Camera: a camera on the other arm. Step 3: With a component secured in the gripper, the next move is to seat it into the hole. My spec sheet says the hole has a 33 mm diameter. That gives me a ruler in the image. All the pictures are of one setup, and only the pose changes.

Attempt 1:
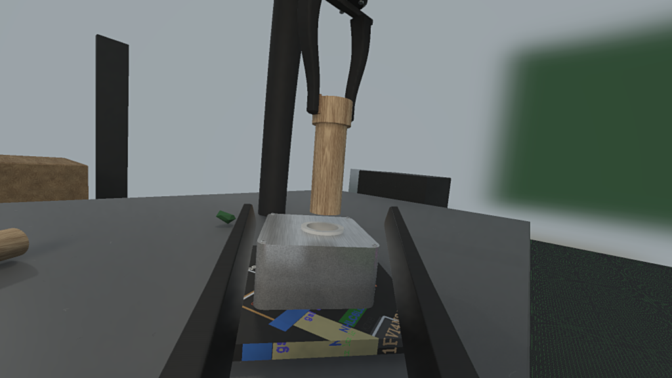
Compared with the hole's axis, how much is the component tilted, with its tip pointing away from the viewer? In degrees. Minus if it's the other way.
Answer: -1

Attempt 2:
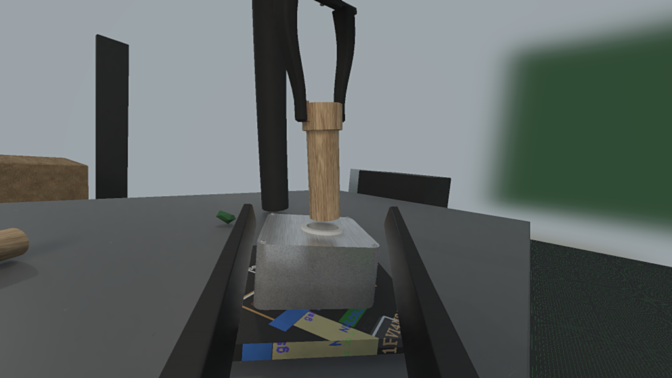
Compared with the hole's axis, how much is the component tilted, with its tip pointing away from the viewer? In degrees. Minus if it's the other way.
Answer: +6

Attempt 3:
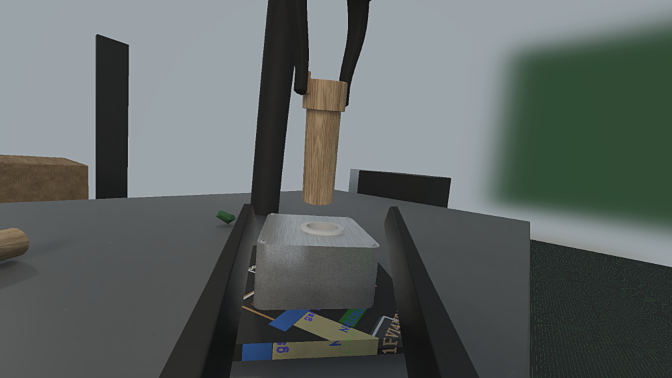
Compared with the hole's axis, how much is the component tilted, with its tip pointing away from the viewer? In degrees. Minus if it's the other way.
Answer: +13

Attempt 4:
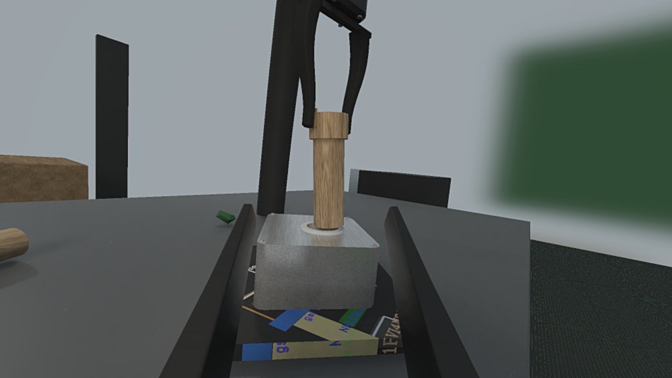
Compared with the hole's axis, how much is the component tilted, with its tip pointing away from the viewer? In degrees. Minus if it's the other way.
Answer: +3

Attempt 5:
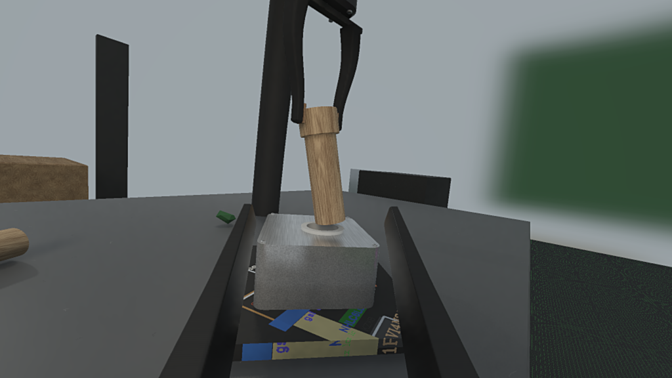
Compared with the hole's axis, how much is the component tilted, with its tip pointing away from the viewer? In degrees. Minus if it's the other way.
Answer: +2

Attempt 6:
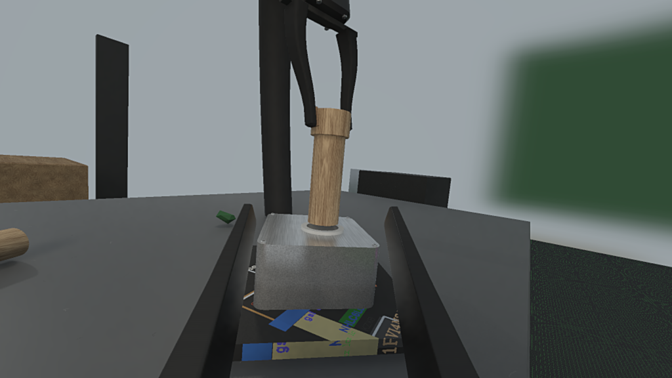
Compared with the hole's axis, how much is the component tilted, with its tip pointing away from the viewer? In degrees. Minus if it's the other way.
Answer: 0

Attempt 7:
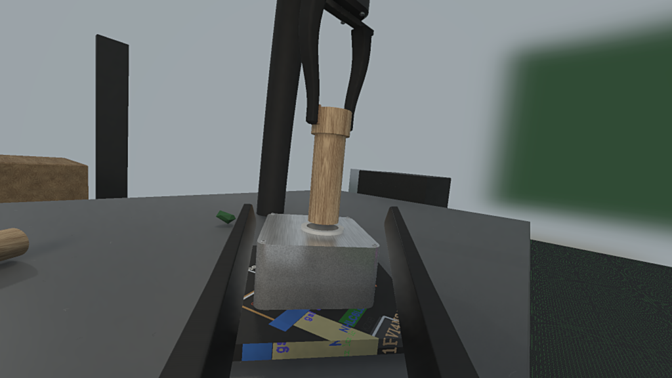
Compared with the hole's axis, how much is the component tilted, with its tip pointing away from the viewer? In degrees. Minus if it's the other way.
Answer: 0

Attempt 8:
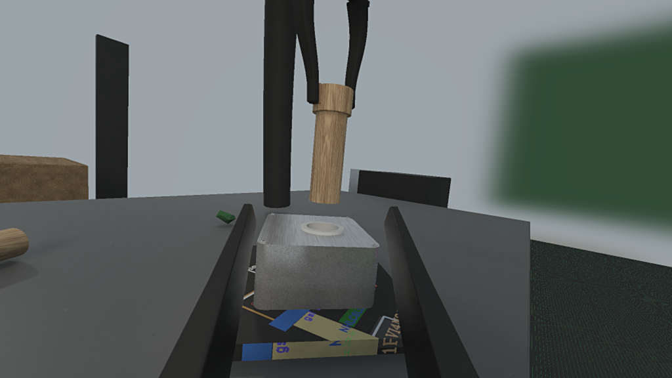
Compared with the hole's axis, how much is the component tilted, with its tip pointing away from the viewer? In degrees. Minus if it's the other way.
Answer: 0
